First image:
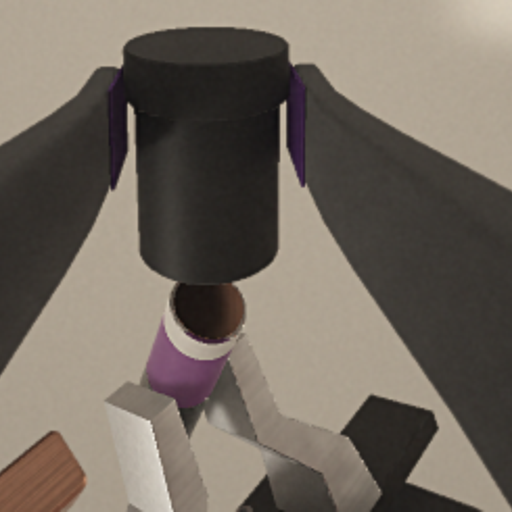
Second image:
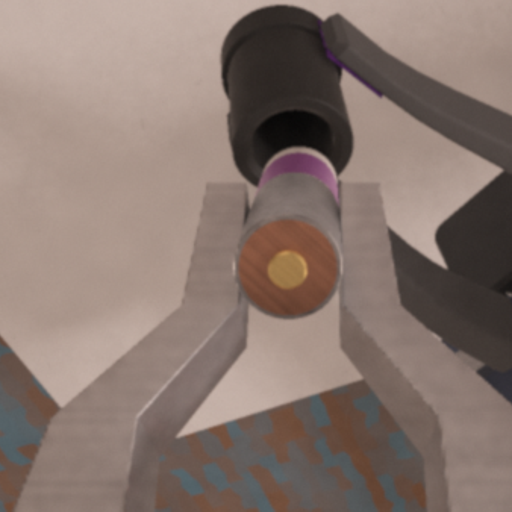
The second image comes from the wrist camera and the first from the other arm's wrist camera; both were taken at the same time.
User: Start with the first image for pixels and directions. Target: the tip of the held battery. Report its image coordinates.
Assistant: (208, 304)
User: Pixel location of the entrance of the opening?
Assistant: (209, 245)
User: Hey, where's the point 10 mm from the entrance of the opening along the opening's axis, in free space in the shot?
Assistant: (209, 296)
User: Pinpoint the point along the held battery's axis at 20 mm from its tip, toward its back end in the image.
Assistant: (185, 361)
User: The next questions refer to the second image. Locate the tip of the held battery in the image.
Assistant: (299, 184)
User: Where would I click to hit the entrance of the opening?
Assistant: (293, 148)
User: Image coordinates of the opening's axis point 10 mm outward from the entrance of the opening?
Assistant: (298, 179)
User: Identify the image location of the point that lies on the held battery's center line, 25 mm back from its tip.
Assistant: (294, 218)
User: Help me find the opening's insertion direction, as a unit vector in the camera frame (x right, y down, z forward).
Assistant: [-0.12, -0.55, 0.83]
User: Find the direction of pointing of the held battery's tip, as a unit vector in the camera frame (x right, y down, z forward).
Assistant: [0.00, -0.12, 0.99]
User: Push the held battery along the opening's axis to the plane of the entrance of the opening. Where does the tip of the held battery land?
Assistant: (293, 147)
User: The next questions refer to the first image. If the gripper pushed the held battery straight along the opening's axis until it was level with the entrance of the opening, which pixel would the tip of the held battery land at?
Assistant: (208, 244)
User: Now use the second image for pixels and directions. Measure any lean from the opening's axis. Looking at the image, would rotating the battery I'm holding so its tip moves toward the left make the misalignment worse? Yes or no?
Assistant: No
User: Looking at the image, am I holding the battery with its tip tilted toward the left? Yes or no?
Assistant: No
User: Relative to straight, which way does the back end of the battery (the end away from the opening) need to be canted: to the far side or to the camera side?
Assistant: Far side
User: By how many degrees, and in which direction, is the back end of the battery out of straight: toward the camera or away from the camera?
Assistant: 27°, toward the camera
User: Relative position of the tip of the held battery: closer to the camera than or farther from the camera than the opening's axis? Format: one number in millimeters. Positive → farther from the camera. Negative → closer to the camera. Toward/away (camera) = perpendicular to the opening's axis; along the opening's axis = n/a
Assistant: -0.3
